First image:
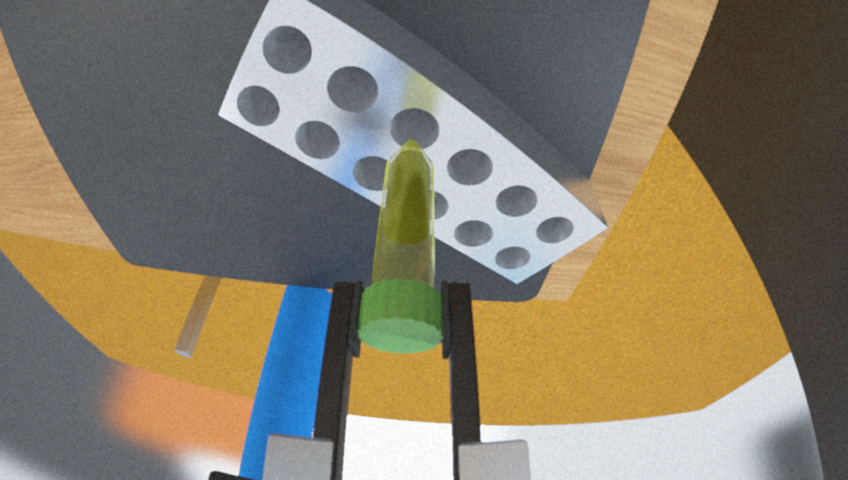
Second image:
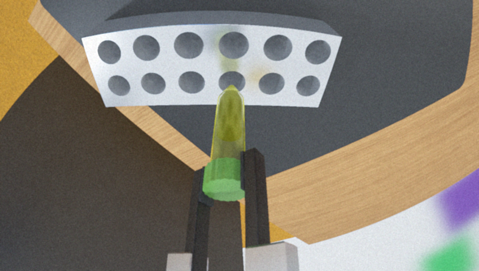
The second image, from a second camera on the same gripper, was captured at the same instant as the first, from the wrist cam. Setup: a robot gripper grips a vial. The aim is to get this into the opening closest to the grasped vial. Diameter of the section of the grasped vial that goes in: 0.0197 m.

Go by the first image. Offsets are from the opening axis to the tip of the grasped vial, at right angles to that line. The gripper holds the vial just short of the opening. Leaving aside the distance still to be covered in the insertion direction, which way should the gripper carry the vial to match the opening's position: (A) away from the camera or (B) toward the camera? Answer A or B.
B

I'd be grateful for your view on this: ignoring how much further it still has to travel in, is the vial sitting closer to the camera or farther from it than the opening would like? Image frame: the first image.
farther

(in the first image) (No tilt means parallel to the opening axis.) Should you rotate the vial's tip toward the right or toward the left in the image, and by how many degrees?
Toward the right, 2.7°

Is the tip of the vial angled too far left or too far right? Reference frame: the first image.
Too far left

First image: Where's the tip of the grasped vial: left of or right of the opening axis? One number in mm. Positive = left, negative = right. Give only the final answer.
0.3

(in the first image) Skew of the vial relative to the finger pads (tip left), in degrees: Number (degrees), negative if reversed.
-0.9
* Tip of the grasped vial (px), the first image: (411, 143)
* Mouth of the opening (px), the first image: (414, 129)
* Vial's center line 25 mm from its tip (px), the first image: (409, 180)
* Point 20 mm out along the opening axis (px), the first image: (410, 154)
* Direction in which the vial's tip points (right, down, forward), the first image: [0.02, -0.77, 0.64]
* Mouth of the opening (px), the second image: (231, 82)
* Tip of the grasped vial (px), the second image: (231, 87)
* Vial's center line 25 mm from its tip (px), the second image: (230, 107)
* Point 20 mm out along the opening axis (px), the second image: (232, 96)
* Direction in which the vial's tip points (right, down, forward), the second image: [0.00, -0.73, 0.68]
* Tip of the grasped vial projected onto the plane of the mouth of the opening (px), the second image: (231, 81)
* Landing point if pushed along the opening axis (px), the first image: (413, 132)

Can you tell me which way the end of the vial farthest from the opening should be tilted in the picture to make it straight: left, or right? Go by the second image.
Right

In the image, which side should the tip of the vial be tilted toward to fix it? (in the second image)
Left
